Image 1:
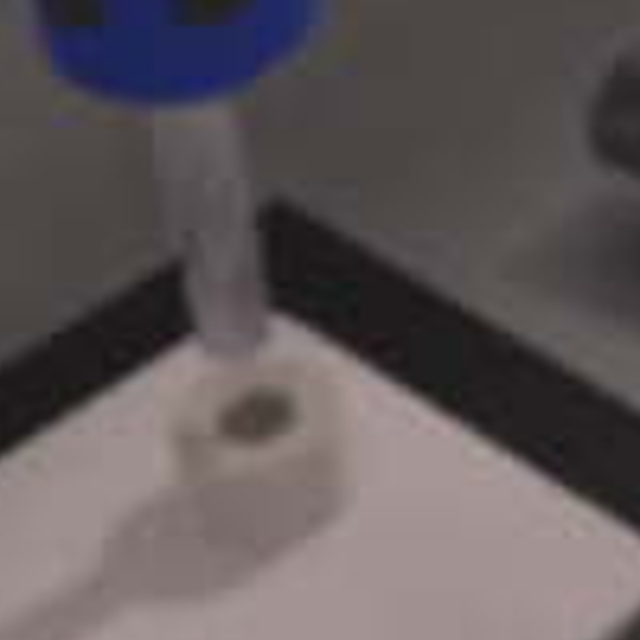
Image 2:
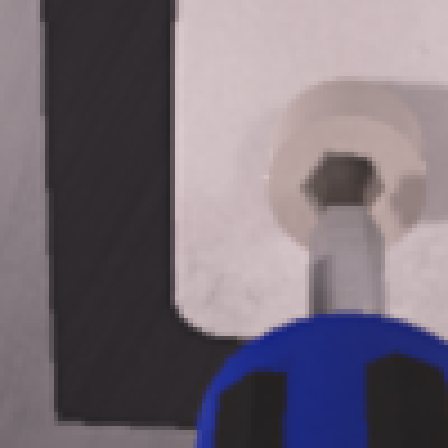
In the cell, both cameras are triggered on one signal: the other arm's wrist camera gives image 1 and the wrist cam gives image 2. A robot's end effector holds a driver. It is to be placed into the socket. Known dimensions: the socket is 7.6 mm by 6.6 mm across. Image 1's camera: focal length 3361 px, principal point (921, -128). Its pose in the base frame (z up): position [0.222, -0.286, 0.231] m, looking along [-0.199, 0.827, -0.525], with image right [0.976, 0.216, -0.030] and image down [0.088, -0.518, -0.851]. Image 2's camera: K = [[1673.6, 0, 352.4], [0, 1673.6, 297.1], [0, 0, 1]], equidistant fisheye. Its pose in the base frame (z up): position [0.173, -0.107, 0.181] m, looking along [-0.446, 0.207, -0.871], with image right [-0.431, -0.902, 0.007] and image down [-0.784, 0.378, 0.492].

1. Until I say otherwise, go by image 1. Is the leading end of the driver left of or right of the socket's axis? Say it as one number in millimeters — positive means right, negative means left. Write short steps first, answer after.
Tip at (235, 342), socket at (253, 413)
Gap along the axis ≈ 7.7 mm
Pushed straight in, it lands at (247, 409)
Its miss has a component of 5.4 px left
Scale that way ≈ 11.51 px/mm
Offset = 5.4 / 11.51 = 0.5 mm
Answer: -0.5
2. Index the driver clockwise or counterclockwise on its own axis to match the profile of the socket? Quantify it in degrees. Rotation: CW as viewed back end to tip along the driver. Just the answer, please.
clockwise, 3 degrees
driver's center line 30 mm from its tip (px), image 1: (186, 62)
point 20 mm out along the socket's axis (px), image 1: (222, 235)
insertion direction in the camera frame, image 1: [0.03, 0.85, 0.53]
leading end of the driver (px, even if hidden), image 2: (346, 233)
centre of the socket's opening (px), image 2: (346, 189)
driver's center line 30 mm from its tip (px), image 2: (347, 410)
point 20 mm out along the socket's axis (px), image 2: (347, 289)
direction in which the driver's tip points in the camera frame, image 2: [-0.01, -0.49, 0.87]
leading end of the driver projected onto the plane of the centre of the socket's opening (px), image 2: (346, 197)
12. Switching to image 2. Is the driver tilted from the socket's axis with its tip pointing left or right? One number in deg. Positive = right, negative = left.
0
